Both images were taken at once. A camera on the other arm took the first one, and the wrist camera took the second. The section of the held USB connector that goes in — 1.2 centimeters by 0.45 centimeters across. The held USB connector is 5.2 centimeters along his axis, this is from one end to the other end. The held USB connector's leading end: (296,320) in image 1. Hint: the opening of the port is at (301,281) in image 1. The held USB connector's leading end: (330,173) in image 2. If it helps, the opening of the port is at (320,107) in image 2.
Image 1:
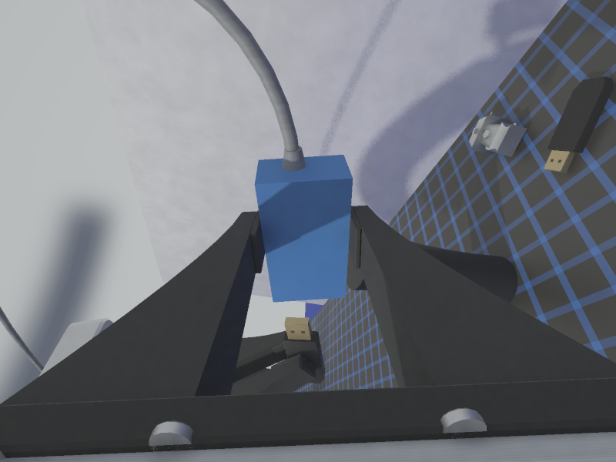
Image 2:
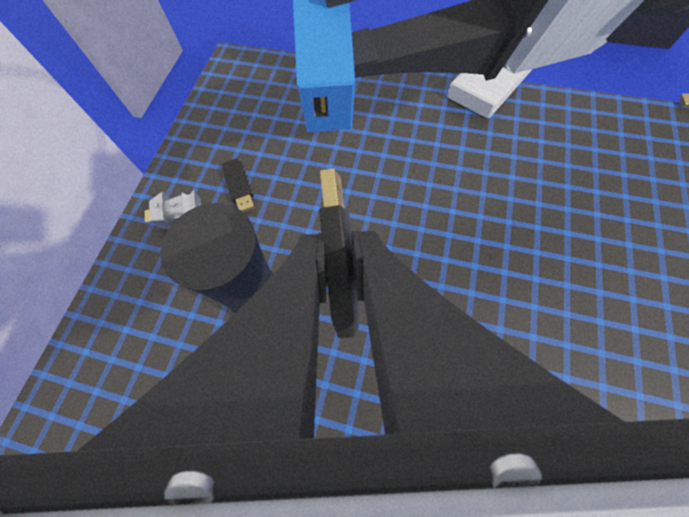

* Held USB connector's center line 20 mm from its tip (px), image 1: (302,345)
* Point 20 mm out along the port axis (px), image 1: (303,310)
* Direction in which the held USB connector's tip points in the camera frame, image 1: [-0.14, -0.82, -0.56]
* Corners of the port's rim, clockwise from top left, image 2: (311,97), (327,96), (328,116), (314,117)
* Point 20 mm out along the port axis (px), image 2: (324,162)
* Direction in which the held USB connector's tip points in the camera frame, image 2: [-0.11, -0.99, 0.02]
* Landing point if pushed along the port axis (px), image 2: (326,101)
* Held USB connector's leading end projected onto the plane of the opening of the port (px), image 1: (293,285)

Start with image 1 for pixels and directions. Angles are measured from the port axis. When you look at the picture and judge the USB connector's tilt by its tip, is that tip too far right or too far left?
The tip is too far left.

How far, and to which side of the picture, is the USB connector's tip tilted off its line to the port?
5° to the left

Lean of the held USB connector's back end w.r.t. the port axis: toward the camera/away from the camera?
Toward

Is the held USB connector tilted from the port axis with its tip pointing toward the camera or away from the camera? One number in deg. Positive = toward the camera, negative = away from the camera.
-3

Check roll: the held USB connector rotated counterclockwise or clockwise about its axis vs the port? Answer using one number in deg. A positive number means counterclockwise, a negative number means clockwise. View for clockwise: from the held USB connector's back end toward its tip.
11

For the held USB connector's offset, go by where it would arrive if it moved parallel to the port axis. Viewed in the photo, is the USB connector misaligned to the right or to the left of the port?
Left

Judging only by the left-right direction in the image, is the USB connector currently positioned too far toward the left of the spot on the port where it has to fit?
Yes

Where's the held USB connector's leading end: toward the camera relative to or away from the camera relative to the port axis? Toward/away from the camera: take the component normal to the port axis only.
Toward

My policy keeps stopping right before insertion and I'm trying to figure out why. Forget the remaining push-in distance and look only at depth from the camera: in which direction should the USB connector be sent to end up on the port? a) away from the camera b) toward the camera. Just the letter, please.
a

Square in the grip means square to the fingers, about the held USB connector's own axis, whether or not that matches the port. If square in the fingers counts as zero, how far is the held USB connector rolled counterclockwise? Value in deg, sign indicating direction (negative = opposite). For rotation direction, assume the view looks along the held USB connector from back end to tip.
10
